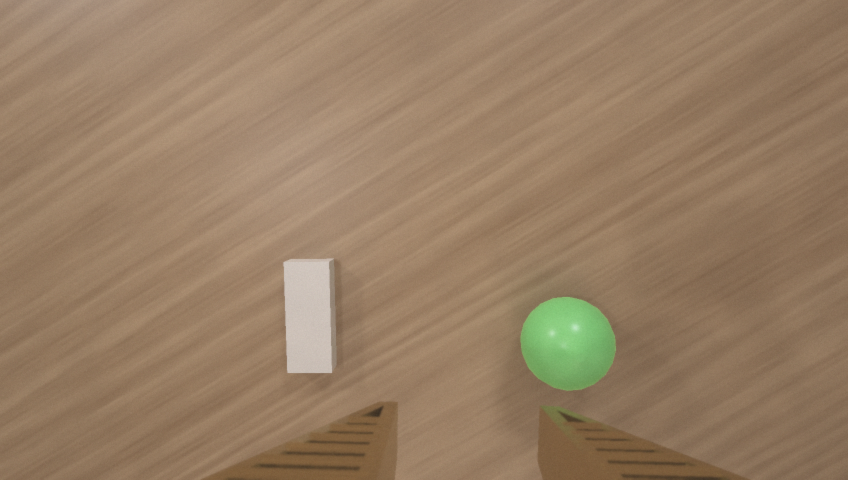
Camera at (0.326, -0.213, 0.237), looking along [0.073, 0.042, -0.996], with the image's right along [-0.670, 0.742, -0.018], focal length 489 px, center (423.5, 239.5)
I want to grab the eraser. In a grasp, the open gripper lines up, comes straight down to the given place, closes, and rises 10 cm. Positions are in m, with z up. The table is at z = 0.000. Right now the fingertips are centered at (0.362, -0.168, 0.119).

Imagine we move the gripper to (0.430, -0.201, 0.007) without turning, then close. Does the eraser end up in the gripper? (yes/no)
yes

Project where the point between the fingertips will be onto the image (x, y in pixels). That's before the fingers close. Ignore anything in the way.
(306, 375)
